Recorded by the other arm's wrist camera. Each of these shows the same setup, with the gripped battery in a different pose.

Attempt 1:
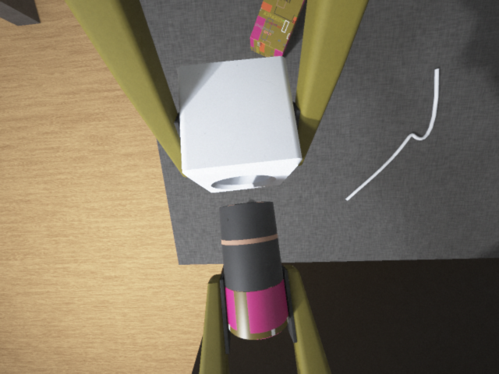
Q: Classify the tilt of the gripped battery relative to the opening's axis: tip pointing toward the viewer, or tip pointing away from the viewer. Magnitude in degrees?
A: 0°
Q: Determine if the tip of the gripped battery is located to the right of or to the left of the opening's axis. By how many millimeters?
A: 0.0 mm
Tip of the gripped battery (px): (246, 204)

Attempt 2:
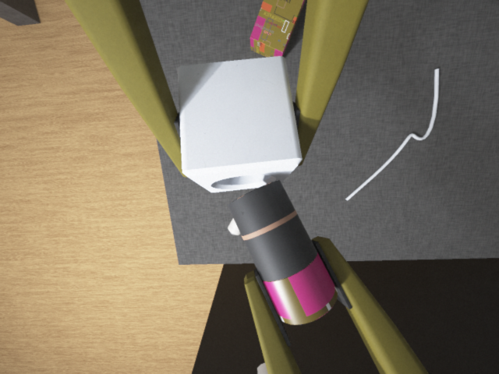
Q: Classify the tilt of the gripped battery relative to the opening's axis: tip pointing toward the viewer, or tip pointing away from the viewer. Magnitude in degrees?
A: Toward, 1°
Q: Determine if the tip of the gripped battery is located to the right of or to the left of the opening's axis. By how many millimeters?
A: Right, 4.1 mm
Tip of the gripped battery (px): (253, 193)

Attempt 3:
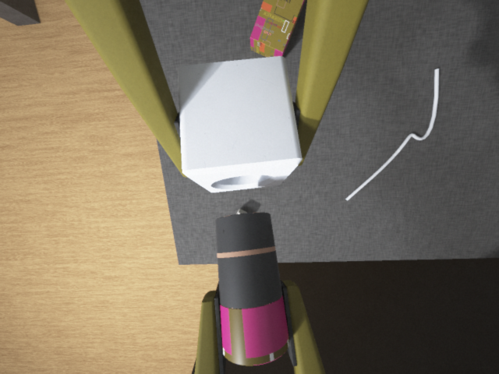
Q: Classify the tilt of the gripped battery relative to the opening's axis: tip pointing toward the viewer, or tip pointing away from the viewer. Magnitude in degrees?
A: Away, 7°
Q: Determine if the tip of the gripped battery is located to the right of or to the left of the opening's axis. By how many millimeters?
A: Left, 2.1 mm
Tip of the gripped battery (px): (243, 217)

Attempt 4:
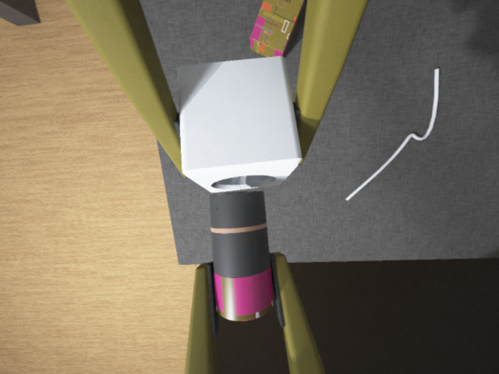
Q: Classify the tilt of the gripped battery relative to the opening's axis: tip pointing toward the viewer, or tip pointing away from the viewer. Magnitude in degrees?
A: Toward, 5°
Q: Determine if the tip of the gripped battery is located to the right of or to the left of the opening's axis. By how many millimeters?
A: Left, 3.8 mm
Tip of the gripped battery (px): (236, 193)

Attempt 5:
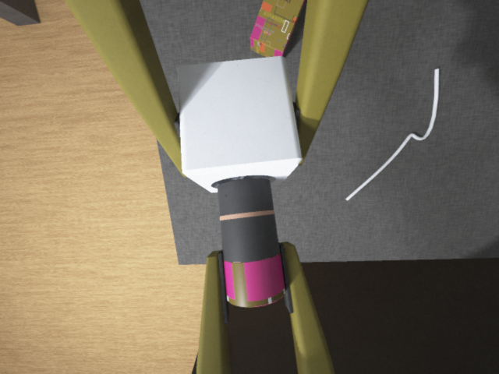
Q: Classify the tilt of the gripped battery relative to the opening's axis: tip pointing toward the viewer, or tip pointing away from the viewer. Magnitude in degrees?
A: 0°
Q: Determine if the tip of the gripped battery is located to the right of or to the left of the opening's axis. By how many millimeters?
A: 0.0 mm
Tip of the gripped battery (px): (243, 184)

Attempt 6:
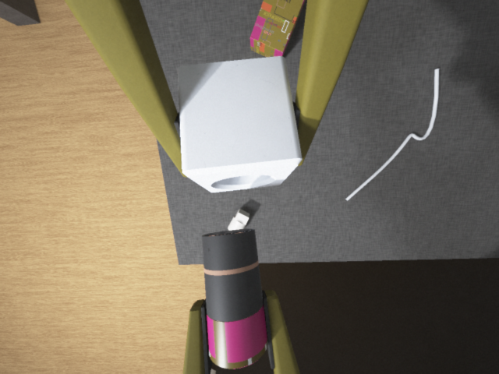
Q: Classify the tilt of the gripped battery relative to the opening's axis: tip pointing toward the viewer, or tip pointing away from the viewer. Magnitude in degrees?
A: 0°
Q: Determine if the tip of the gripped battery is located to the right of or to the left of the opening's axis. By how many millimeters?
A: Left, 9.6 mm
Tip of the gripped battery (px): (228, 231)

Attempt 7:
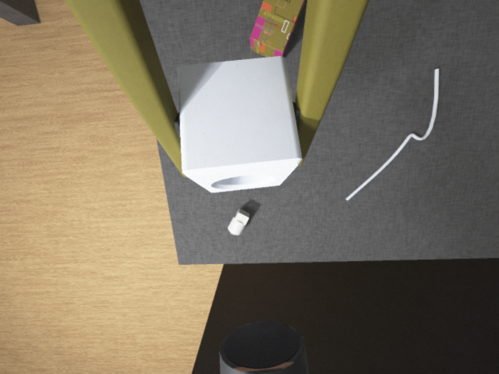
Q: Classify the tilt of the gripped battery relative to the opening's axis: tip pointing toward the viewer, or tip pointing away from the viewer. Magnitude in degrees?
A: Away, 4°
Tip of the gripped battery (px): (261, 340)

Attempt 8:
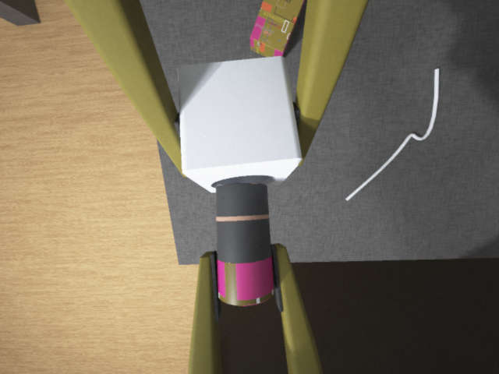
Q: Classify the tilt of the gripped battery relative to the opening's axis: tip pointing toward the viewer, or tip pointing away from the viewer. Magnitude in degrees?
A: Toward, 2°
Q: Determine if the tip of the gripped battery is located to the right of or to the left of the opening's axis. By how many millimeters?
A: Left, 1.3 mm
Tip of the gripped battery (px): (241, 186)
